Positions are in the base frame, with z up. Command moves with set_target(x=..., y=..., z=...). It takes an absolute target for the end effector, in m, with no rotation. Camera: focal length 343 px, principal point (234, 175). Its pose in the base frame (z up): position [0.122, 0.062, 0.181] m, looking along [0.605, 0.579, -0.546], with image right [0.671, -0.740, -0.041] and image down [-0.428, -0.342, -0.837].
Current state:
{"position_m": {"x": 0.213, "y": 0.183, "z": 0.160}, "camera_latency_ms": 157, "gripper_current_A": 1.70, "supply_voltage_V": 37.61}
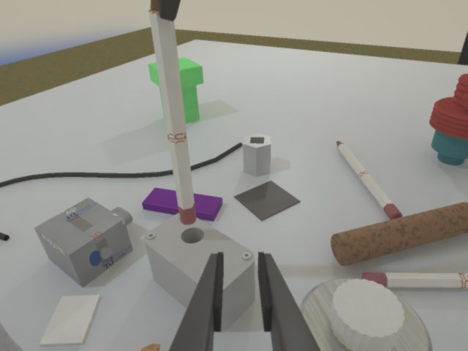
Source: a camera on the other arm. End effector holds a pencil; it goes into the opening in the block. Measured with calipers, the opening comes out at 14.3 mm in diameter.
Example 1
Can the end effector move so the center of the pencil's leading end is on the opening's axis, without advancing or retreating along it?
set_target(x=0.214, y=0.182, z=0.160)

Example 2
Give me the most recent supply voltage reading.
37.61 V
